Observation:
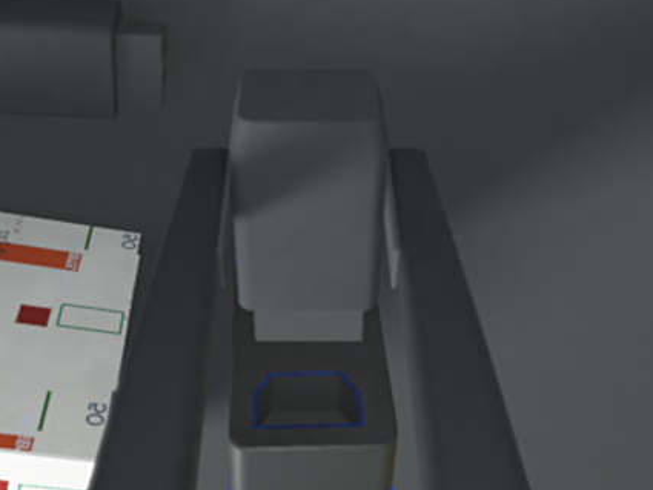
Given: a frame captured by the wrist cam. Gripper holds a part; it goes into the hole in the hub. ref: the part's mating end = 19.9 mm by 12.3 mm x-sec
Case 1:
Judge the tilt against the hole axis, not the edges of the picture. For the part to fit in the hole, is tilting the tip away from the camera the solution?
No
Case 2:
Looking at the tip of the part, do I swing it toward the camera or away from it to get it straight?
Toward
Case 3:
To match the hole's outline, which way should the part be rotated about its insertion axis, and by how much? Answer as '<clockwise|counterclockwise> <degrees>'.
counterclockwise 3
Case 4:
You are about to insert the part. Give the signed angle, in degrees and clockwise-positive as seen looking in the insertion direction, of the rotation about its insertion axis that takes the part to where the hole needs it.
-3°
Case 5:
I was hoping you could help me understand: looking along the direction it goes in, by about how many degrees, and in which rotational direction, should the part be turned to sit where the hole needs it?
3° counterclockwise
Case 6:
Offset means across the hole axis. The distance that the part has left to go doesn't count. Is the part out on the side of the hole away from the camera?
Yes
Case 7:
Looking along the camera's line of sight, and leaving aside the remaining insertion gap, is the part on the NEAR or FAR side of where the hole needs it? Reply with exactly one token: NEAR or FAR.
FAR
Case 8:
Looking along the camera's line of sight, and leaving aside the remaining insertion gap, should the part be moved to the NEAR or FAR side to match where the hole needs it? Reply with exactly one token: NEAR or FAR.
NEAR
